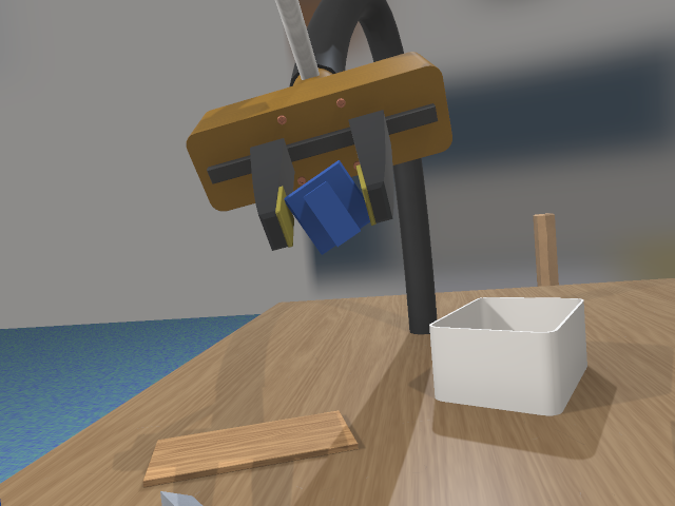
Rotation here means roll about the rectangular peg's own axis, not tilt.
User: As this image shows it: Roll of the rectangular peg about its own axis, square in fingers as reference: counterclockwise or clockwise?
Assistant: counterclockwise

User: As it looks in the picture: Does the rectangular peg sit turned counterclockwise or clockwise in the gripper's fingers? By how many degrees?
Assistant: 19° counterclockwise

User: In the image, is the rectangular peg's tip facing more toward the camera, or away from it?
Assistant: toward

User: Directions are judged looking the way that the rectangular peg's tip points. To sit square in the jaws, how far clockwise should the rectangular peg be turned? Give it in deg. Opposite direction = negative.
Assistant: -19
